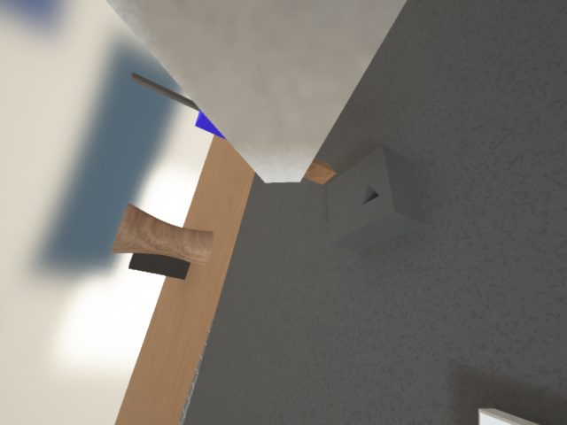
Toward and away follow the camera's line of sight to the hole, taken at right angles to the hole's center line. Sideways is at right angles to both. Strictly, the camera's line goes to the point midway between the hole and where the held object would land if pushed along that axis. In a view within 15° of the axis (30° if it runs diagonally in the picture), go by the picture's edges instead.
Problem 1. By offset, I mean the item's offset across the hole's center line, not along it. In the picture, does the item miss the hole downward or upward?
It misses upward in the picture.
